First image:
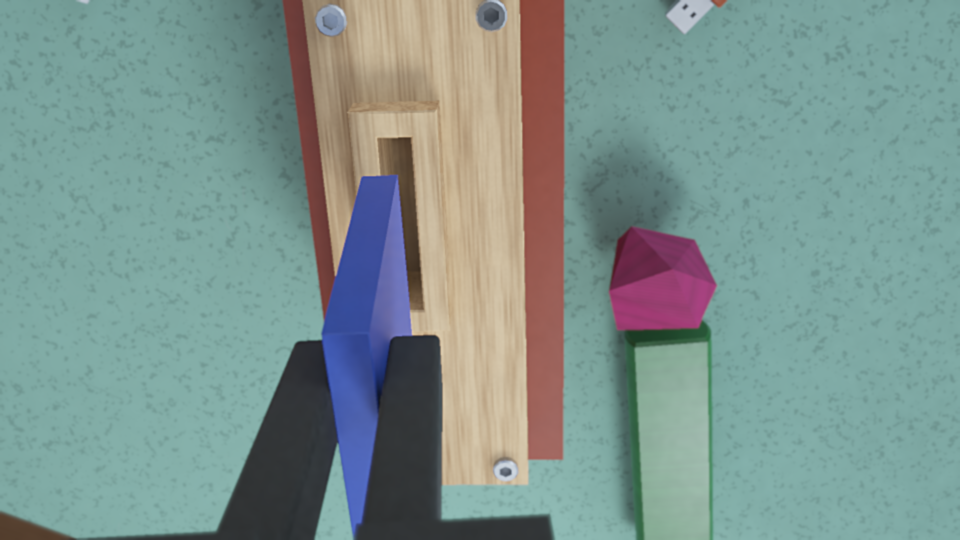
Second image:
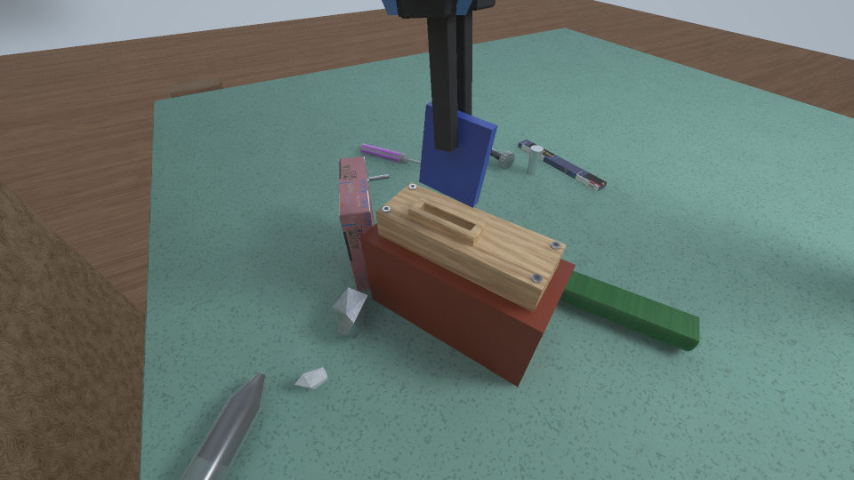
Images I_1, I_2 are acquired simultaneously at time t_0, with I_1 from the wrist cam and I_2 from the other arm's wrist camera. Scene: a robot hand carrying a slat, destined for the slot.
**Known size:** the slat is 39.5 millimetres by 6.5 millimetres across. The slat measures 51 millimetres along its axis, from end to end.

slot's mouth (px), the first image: x=401, y=228
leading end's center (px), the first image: x=389, y=268
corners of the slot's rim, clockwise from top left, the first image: x=376, y=138, x=411, y=137, x=423, y=310, x=392, y=311
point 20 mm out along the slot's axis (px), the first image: x=388, y=269
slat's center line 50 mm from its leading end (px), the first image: x=361, y=441
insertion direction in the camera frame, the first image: [0.04, -0.43, 0.90]
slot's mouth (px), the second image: x=446, y=215
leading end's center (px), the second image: x=447, y=192
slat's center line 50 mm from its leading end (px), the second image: x=460, y=115
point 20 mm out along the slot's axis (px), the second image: x=447, y=191
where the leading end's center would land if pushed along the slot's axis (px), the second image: x=446, y=215
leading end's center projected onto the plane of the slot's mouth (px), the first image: x=401, y=228
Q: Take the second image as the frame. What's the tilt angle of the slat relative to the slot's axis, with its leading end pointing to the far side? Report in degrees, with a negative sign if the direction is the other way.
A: 0
